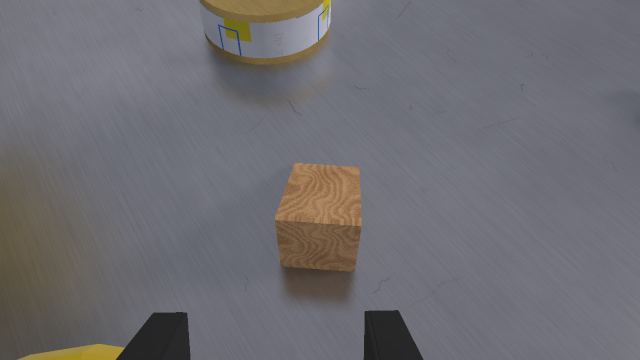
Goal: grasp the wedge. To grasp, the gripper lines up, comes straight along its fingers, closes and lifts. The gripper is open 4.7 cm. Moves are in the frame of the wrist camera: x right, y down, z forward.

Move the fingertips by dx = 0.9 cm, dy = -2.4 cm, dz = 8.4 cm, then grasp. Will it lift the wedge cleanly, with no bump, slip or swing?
Yes

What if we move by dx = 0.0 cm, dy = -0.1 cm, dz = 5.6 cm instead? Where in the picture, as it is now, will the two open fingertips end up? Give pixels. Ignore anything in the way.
(229, 286) and (350, 285)

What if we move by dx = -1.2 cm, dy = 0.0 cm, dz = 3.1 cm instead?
(180, 308) and (320, 306)

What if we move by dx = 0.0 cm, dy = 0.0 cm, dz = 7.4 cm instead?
(237, 281) and (348, 280)
